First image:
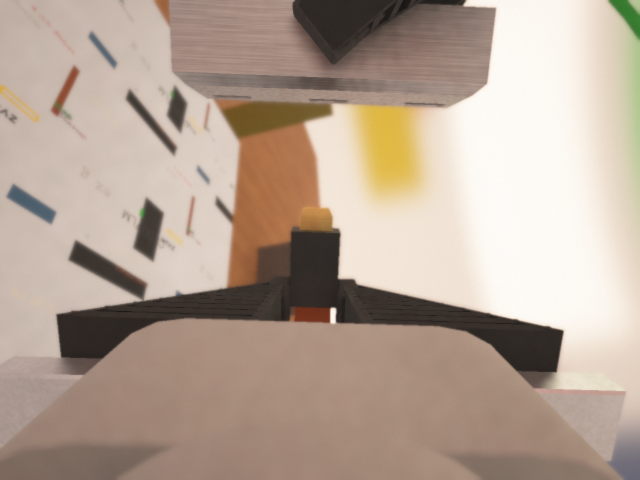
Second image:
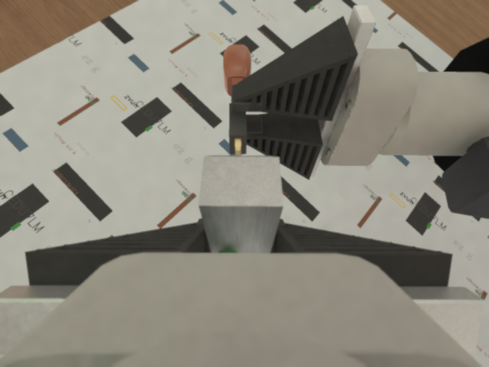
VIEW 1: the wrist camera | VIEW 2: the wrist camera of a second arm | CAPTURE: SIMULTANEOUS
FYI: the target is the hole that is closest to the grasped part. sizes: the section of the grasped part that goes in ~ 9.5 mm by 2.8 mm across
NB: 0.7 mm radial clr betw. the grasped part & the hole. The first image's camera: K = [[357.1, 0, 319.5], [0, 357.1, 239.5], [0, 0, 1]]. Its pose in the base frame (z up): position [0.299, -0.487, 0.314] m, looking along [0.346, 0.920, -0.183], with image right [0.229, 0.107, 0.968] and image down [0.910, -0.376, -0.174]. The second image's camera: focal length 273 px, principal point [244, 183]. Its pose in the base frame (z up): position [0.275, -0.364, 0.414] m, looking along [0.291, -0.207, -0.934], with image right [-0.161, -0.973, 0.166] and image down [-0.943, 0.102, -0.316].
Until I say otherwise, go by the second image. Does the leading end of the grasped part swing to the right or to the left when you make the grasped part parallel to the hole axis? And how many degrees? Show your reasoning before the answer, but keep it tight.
Leading end at [238, 155]
50 mm back along its center line: [237, 87]
If it were straight, that would be at [239, 87]
The difference has a component of 1.8 px to the left
At about 1.73 px/mm, that's 1.8 / 1.73 = 1.0 mm
Its tail end leans asin(1.0 / 50) = 1° that way, so its leading end points to the right
Final answer: Left, 1°
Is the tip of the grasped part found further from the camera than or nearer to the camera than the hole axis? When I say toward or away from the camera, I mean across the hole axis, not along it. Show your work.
The second image: leading end at [238, 155], hole at [229, 208]
The first image: leading end at [316, 207], hole at [328, 101]
Let g be the gap along the axis, d the offset away from the second image's camera, and s the offset to the right in the second image
s ≈ 3.3 mm
In the second image it looks 25.3 mm out along the axis: 0.89 g - 0.46 d + 0.01 s = 25.3
In the first image it looks -2.1 mm across the axis (right is positive): -1.0 d - 0.01 s = -2.1
Solving: g = 29.5 mm, d = 2.1 mm
Final answer: Further
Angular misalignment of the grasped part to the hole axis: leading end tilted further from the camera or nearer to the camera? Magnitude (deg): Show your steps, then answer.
Leading end at [238, 155]
50 mm back along its center line: [237, 87]
If it were straight, that would be at [239, 87]
The difference has a component of 0.2 px further from the camera
At about 1.45 px/mm, that's 0.2 / 1.45 = 0.1 mm
Its tail end leans asin(0.1 / 50) = 0° that way
Final answer: 0°
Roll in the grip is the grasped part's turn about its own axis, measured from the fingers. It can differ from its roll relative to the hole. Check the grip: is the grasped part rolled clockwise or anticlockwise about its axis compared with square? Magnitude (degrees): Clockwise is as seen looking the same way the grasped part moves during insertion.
0°
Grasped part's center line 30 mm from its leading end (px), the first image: [313, 306]
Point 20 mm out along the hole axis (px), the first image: [325, 173]
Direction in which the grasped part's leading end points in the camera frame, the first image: [0.04, -0.98, -0.21]
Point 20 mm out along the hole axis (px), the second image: [230, 168]
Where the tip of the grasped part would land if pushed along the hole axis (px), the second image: [237, 210]
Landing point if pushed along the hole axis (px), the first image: [320, 98]
